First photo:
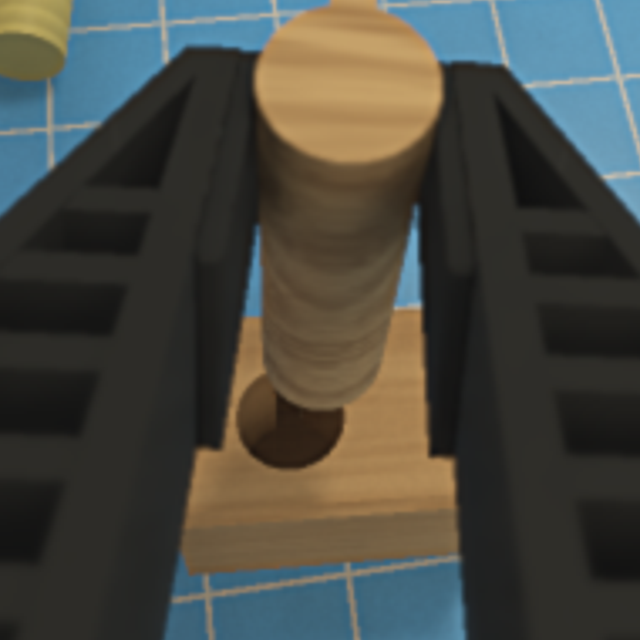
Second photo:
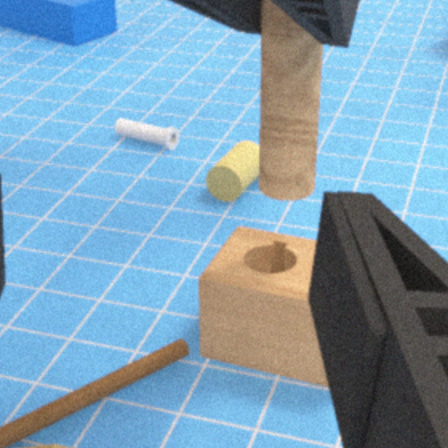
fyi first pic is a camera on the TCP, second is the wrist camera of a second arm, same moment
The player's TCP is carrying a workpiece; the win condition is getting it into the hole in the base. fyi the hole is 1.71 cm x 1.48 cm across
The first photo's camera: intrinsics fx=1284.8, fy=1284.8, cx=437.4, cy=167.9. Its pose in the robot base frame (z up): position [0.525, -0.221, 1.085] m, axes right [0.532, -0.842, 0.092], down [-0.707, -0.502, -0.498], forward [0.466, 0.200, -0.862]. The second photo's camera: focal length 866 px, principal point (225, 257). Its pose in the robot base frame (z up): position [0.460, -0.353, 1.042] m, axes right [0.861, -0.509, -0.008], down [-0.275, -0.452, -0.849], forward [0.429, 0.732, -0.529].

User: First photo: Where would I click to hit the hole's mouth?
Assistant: (290, 417)

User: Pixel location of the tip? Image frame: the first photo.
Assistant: (322, 351)

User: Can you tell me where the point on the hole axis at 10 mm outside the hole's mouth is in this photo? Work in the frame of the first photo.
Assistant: (290, 391)

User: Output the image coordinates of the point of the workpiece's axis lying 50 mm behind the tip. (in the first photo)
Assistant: (342, 155)

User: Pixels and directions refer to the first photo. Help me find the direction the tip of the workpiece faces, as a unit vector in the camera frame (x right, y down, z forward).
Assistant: [-0.11, 0.46, 0.88]

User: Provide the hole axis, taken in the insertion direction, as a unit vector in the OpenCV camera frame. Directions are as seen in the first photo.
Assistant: [-0.09, 0.50, 0.86]

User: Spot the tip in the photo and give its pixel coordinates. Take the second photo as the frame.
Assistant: (286, 186)

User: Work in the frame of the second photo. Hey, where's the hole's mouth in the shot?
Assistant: (270, 259)

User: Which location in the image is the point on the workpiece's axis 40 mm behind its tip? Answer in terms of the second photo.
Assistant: (292, 36)

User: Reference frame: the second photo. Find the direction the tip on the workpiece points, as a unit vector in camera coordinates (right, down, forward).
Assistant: [0.01, 0.83, 0.56]

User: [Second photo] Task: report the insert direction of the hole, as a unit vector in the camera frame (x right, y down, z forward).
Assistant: [0.01, 0.85, 0.53]

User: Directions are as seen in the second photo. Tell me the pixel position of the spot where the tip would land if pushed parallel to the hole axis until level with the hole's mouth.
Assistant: (284, 261)

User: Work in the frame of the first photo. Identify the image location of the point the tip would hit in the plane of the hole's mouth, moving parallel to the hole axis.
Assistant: (320, 414)

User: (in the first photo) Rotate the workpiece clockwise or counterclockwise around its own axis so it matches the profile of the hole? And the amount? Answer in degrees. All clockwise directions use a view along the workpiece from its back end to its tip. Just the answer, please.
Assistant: Counterclockwise, 6°

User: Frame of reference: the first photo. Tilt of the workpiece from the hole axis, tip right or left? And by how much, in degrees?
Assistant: Left, 1°

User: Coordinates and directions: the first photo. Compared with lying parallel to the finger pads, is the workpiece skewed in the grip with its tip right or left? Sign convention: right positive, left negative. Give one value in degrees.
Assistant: -1

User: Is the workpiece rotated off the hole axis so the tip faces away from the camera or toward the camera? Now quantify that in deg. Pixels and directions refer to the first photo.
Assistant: Away, 2°

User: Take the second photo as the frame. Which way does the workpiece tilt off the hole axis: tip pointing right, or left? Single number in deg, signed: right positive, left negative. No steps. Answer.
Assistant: 0
